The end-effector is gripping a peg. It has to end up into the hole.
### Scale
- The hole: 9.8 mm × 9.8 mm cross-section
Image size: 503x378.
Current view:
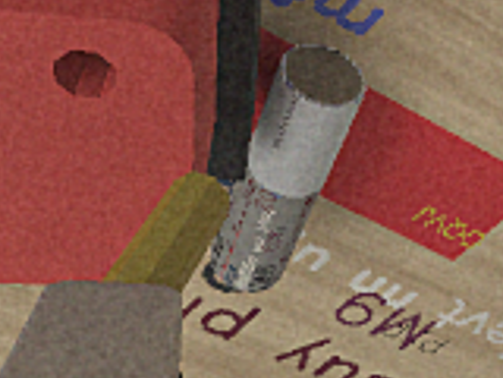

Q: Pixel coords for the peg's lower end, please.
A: [201, 198]
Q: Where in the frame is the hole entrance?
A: [84, 74]
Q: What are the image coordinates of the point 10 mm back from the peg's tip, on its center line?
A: [172, 241]
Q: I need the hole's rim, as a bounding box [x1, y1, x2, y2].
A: [53, 50, 116, 97]
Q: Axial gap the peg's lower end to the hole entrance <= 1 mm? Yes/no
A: No
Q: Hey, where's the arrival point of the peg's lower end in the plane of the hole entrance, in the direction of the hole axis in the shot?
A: [215, 116]
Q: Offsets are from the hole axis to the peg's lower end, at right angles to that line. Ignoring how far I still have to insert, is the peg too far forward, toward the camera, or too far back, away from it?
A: It's too far back.
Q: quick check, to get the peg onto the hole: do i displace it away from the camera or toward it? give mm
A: toward the camera, 2.9 mm
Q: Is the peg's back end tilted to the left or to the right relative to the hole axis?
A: Left
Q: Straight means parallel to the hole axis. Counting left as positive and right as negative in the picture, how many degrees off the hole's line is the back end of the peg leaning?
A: 18°
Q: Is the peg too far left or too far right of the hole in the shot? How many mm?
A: Right, 21.9 mm
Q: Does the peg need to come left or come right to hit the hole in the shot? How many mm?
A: Left, 21.9 mm
